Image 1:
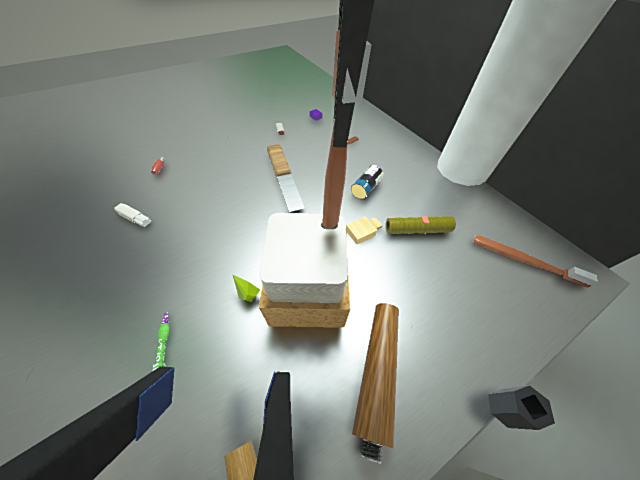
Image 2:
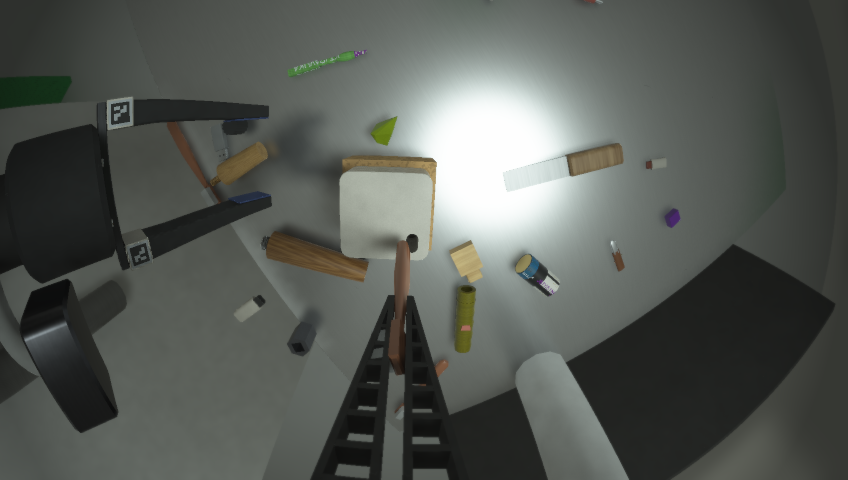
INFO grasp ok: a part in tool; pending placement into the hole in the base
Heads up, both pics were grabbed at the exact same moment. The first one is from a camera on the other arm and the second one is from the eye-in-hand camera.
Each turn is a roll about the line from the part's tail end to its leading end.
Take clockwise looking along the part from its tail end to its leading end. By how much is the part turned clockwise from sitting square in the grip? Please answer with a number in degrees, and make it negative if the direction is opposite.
-16.8
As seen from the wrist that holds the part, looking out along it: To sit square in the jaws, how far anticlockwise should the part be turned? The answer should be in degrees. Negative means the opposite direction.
-16.8
